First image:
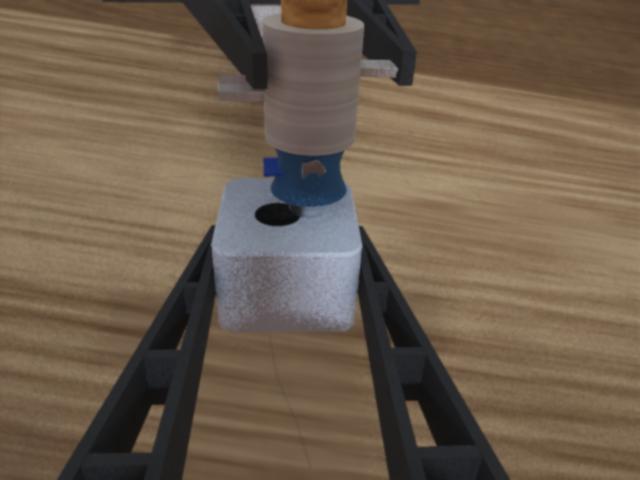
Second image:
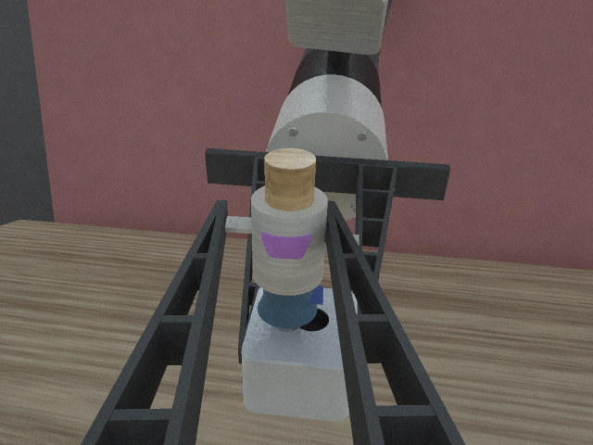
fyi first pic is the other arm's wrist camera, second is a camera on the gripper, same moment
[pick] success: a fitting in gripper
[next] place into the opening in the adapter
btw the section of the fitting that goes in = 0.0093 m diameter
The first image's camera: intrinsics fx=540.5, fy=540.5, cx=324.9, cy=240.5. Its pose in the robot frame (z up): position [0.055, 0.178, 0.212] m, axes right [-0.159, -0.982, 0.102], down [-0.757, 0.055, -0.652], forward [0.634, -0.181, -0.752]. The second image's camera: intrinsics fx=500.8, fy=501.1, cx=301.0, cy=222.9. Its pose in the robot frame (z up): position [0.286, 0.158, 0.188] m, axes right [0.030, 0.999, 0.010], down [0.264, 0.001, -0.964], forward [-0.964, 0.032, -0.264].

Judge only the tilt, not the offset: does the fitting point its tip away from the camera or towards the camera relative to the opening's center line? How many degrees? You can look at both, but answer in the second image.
0.0°
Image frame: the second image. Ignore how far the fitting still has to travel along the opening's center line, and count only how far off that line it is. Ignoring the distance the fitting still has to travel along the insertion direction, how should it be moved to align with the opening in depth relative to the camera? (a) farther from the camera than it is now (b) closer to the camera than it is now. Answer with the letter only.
a
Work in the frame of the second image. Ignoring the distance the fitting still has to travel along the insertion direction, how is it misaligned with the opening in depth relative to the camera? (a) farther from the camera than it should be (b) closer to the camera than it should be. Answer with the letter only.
b
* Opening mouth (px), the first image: (277, 214)
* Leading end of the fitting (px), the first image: (308, 208)
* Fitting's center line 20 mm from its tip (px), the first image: (310, 130)
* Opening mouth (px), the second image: (311, 318)
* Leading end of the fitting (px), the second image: (286, 321)
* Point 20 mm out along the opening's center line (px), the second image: (314, 266)
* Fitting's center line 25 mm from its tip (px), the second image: (288, 255)
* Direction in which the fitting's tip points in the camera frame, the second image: [-0.03, 0.86, 0.52]
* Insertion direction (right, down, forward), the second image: [-0.03, 0.86, 0.52]
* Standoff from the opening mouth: 0.1 mm
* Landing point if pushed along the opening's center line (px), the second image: (286, 322)
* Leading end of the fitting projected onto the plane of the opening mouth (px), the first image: (308, 209)
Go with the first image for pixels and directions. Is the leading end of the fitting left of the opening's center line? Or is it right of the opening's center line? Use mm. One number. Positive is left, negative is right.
-7.3
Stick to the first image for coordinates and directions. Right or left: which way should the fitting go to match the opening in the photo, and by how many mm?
Left, 7.3 mm
